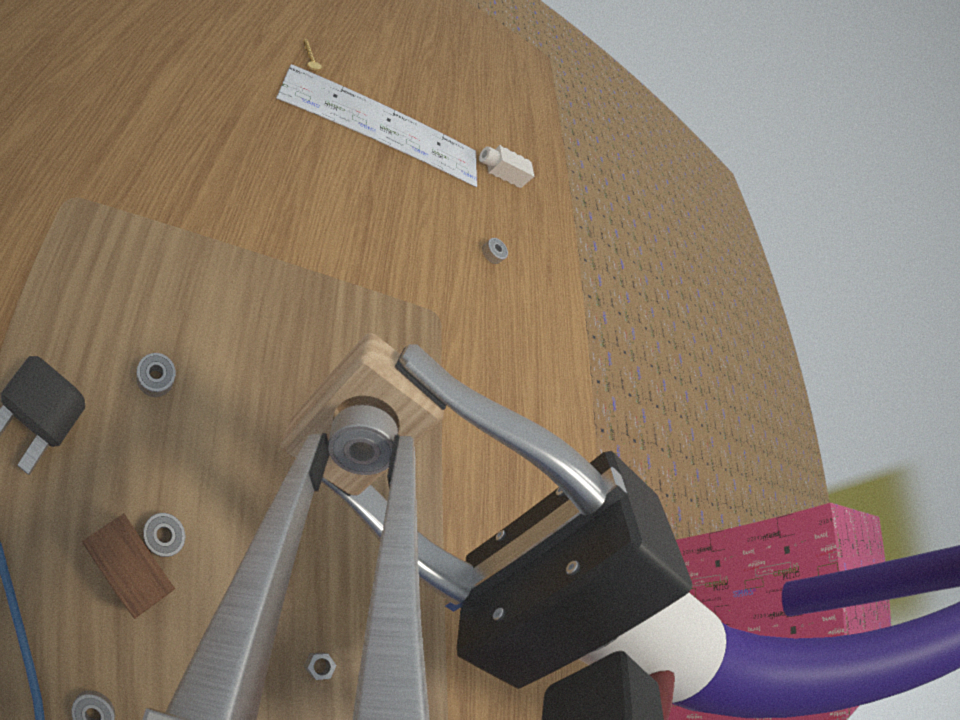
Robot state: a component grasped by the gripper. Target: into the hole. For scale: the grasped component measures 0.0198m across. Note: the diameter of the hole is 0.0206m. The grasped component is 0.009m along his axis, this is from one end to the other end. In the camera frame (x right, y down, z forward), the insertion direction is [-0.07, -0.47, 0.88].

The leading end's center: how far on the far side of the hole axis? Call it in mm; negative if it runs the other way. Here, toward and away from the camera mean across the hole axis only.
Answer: 0.0

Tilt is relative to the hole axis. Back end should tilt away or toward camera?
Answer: toward

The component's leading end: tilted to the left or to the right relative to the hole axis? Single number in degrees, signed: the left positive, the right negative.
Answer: 2

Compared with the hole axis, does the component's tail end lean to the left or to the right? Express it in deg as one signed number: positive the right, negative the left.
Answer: 2
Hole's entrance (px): (366, 424)
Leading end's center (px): (364, 431)
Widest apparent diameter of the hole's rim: 67 px
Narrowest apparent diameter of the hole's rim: 54 px
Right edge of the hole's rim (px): (399, 431)
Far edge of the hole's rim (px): (360, 450)
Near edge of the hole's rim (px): (371, 396)
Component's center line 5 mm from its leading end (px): (363, 442)
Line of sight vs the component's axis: 42°
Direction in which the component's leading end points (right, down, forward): [-0.08, -0.55, 0.83]
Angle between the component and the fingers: 5°
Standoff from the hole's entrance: 3.6 mm
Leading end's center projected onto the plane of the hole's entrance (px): (366, 424)
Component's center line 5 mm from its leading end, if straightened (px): (362, 441)
